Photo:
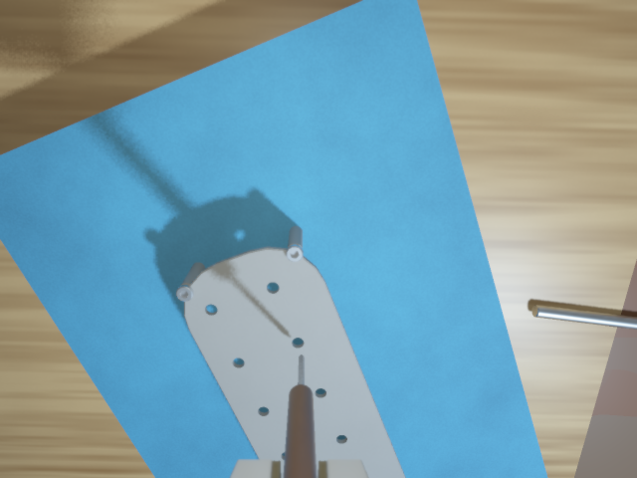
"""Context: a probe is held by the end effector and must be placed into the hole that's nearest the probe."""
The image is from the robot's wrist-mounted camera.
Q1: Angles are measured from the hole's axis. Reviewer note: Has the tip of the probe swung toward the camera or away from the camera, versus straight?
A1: The tip has swung 12.6° away from the camera.
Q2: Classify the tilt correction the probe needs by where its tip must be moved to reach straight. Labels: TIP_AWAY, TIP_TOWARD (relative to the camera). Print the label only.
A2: TIP_TOWARD
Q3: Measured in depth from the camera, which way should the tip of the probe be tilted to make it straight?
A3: Toward the camera
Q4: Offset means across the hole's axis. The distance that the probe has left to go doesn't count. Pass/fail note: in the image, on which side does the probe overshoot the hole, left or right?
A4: Right
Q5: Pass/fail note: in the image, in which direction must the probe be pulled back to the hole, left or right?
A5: Left
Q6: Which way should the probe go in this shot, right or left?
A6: It should go left.
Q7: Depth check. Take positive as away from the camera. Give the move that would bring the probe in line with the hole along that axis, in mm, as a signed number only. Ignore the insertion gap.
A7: -1.0
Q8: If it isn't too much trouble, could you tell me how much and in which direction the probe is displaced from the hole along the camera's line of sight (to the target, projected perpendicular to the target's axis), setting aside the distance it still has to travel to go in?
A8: 1.0 mm away from the camera
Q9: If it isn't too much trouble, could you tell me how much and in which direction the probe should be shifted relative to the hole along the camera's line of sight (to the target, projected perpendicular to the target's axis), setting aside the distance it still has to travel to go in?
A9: 1.0 mm toward the camera
